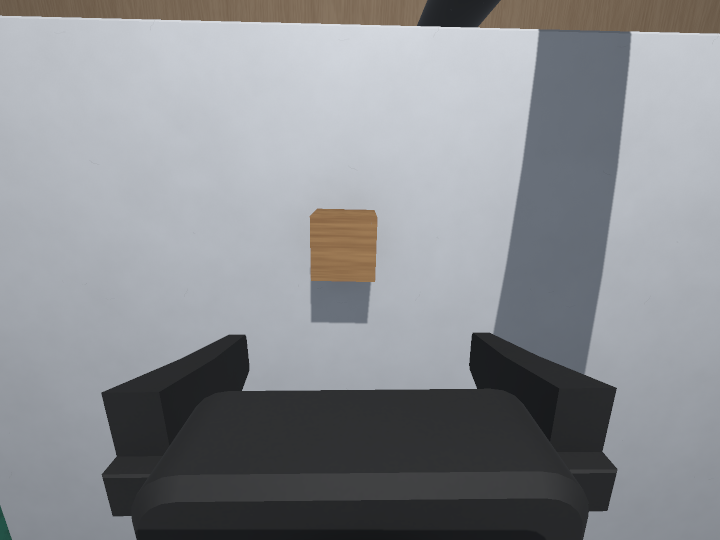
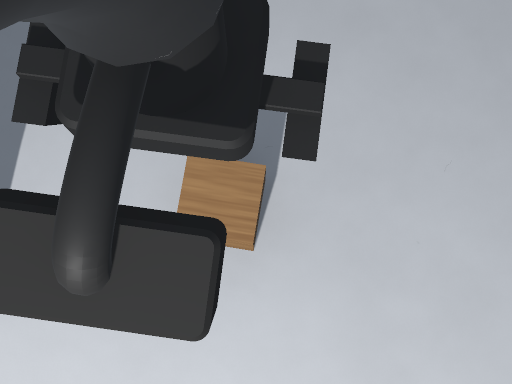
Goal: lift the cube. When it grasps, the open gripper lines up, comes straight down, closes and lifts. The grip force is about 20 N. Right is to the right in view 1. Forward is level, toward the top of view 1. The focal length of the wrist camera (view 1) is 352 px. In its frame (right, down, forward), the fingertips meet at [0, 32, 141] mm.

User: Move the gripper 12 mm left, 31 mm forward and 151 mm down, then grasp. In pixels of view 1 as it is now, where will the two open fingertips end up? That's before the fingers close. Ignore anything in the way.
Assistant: [286, 219] and [399, 218]

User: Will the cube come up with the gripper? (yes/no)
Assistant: yes

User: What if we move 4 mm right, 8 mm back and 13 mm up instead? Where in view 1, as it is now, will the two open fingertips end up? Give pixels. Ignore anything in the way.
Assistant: [250, 389] and [489, 387]

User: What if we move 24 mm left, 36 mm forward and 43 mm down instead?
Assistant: [218, 241] and [399, 239]

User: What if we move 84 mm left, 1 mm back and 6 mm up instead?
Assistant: [24, 363] and [256, 360]

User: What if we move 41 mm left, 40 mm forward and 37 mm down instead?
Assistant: [177, 236] and [367, 235]
